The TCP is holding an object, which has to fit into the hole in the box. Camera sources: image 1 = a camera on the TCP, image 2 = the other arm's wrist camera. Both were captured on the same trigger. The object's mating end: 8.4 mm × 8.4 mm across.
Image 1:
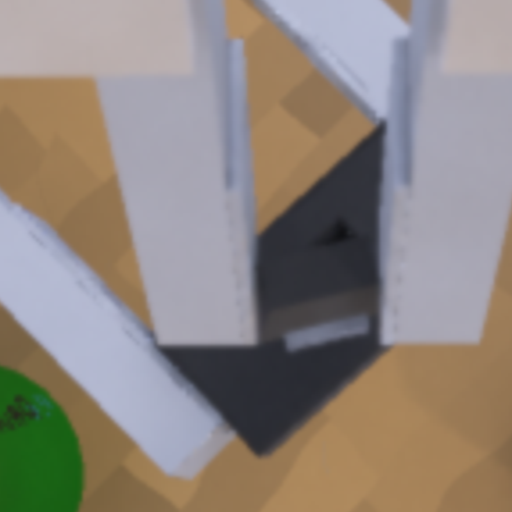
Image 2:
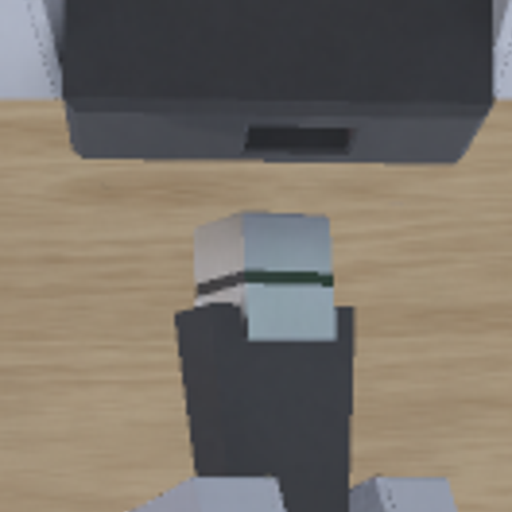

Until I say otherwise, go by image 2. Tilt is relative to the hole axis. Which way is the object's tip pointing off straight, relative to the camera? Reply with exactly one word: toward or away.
toward
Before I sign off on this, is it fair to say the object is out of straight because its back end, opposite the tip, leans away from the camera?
Yes
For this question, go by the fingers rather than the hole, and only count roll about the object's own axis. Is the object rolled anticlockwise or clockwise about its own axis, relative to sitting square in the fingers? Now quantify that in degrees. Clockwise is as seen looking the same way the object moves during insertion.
Anticlockwise, 14°
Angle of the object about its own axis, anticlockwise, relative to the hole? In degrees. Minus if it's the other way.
-28
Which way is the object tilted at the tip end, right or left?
Left
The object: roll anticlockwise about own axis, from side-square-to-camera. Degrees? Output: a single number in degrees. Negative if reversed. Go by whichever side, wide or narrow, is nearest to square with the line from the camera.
-31
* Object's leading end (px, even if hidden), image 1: (318, 302)
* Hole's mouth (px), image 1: (336, 278)
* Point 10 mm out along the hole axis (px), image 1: (331, 270)
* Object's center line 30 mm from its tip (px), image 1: (318, 276)
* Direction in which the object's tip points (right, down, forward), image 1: [0.02, -0.10, 0.99]
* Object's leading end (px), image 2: (260, 221)
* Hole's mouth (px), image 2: (298, 141)
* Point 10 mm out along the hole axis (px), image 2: (298, 258)
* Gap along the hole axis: 6.7 mm
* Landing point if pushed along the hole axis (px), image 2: (260, 143)
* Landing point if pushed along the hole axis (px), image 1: (322, 306)
